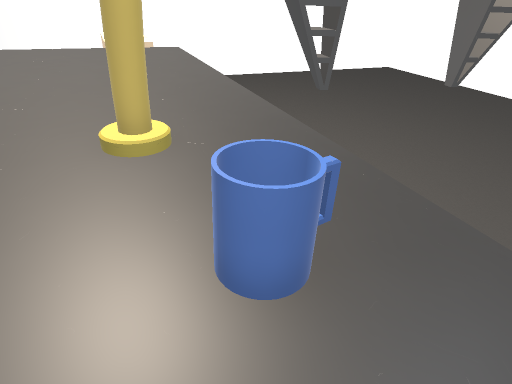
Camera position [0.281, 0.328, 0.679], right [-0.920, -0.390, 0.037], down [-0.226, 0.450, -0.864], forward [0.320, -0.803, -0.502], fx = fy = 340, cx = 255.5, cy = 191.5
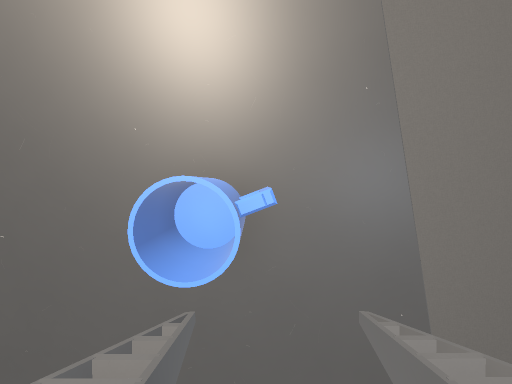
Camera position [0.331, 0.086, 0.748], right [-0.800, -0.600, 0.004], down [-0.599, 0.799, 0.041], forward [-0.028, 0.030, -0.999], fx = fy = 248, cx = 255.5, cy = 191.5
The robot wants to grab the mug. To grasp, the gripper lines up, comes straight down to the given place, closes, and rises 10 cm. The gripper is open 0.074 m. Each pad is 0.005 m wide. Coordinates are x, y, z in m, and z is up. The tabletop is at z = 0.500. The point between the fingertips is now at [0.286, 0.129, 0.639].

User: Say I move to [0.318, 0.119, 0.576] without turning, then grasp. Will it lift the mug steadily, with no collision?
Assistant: Yes.

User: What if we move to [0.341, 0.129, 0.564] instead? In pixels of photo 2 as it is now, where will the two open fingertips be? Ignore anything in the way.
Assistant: [160, 219] and [259, 219]

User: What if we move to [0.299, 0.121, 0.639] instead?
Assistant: [183, 285] and [347, 285]

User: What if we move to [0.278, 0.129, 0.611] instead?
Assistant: [218, 299] and [349, 298]

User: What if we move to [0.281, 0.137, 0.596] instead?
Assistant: [210, 294] and [328, 294]
